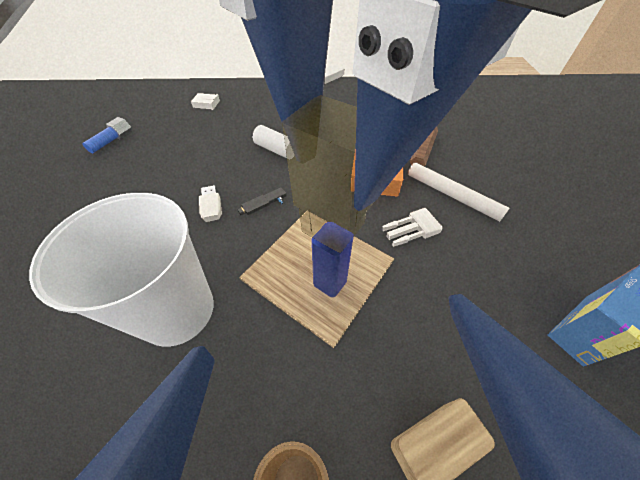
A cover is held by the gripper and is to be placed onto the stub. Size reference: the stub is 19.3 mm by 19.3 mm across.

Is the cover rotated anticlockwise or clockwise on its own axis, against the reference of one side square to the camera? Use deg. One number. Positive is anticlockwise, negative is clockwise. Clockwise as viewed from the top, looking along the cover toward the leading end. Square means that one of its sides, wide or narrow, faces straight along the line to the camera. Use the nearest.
-33

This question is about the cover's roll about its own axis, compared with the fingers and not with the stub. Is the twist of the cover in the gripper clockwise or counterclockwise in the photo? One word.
counterclockwise

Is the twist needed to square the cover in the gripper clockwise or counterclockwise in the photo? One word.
clockwise

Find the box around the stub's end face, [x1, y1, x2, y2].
[308, 220, 356, 257]

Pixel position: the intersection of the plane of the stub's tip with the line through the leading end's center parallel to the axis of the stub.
[332, 237]

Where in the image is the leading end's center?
[333, 226]

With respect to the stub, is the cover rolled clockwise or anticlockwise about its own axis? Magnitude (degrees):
1° anticlockwise

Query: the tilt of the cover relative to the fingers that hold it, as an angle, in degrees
2

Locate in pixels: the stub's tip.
[332, 238]

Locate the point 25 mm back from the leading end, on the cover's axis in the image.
[334, 193]

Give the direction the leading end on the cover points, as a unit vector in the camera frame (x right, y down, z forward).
[0.03, 0.60, 0.80]

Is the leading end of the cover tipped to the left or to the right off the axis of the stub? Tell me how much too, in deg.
1° right

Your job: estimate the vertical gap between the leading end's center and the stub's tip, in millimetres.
10

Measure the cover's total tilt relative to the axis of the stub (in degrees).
2
